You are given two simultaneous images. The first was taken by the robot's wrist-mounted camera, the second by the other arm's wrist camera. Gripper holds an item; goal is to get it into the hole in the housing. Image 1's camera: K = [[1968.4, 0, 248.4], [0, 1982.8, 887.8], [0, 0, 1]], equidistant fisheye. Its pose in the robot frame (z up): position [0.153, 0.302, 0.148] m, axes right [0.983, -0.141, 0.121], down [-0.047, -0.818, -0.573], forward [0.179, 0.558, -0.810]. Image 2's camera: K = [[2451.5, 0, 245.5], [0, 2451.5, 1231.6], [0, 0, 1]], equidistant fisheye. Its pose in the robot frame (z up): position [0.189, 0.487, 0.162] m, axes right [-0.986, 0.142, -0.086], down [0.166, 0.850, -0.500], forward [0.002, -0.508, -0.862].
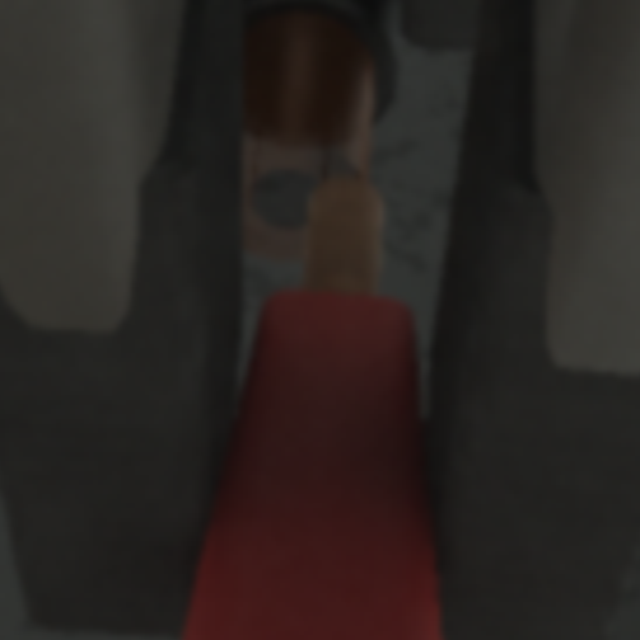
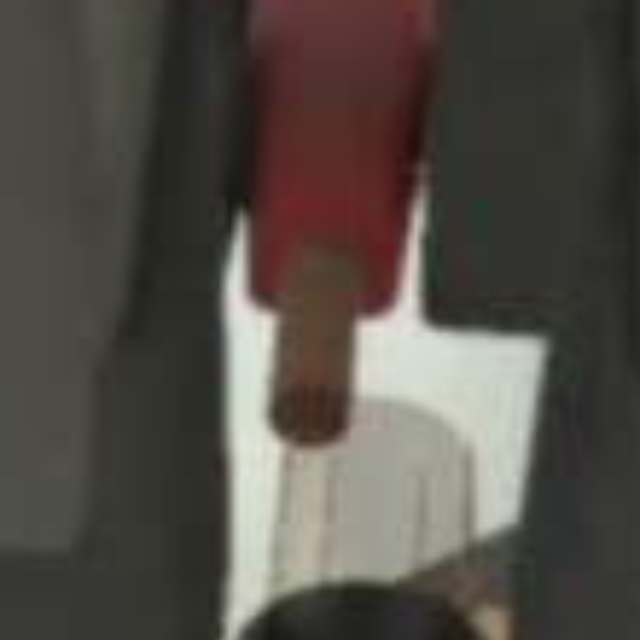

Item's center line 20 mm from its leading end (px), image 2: [329, 192]
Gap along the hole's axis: 2.0 mm
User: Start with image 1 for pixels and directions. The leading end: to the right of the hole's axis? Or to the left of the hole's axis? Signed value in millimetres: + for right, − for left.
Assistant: 3.5
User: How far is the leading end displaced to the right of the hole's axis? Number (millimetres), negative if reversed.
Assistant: 3.5
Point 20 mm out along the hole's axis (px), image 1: [262, 422]
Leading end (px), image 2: [308, 418]
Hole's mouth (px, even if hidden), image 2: [377, 470]
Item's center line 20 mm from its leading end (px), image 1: [329, 433]
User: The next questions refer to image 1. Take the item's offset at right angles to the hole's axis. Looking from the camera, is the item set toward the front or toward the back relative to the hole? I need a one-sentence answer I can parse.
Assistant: It is set toward the front.
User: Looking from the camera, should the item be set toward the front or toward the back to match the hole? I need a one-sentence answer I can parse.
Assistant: It should be set toward the back.
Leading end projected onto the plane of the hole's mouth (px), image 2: [305, 444]
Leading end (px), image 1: [346, 203]
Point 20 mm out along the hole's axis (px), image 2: [391, 237]
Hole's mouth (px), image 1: [287, 199]
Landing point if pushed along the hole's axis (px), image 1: [347, 184]
